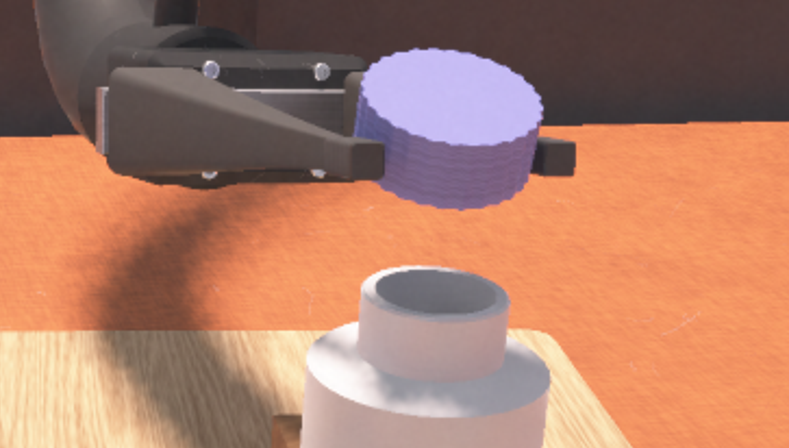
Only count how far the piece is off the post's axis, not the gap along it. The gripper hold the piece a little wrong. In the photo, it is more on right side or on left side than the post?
Left side
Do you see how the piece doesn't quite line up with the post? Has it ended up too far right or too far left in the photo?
It's ended up too far left.
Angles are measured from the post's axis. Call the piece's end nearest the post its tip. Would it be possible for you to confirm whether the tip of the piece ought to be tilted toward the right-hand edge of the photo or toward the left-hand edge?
It ought to be tilted toward the right-hand edge.
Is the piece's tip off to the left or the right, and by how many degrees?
The left, 4°
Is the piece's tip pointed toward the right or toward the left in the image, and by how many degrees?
Toward the left, 4°
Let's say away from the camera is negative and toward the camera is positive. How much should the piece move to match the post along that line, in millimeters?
+6 mm
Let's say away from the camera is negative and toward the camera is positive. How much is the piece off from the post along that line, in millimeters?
-6 mm
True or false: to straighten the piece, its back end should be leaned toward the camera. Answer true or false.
false
